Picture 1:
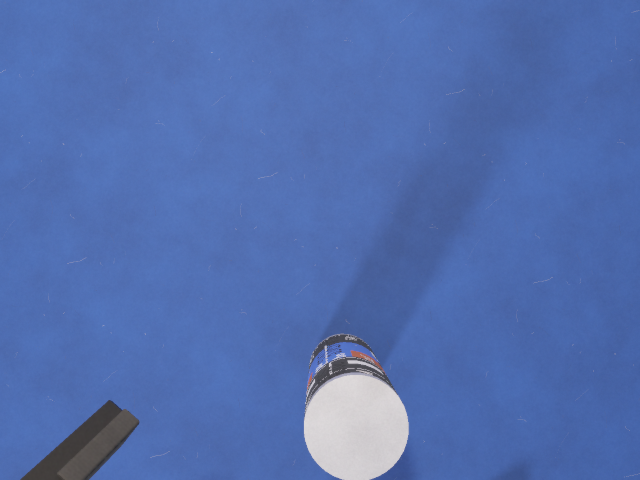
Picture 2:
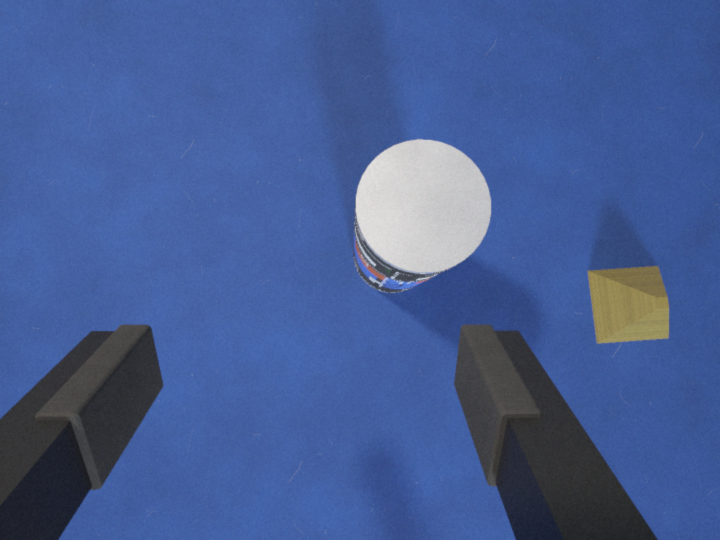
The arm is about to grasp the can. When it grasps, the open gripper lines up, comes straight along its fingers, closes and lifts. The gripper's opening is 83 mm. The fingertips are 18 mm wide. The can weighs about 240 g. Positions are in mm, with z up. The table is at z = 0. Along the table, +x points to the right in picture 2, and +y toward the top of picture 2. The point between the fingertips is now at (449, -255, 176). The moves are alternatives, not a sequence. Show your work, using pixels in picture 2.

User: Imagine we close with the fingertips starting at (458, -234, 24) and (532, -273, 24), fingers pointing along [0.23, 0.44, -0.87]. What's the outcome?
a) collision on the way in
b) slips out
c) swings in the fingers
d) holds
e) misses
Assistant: Open fingertips: (346, 302) and (463, 364)
Their height above the table: 24 mm
Way in: clear.
Between the pads: nothing. They close 12 mm to the side of it.
Answer: e

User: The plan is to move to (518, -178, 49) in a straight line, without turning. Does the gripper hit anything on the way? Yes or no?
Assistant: Path of the gripper's tip: (308, 356) to (447, 205)
Height above the table: 176 mm to 49 mm
After 132 mm, a finger hits the can at (355, 224).
Answer: Yes

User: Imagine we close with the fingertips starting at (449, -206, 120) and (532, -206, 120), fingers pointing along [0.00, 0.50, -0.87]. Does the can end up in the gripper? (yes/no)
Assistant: Open fingertips: (322, 227) and (518, 228)
Their height above the table: 120 mm
Way in: clear.
The fingers overlap it by 22 mm from their tips.
Width at the pads: 52 mm
Once gripped, the pads press on it head-on.
Weight: about 240 g
Center of mass: (403, 236)
The pads can hold that.
Answer: yes
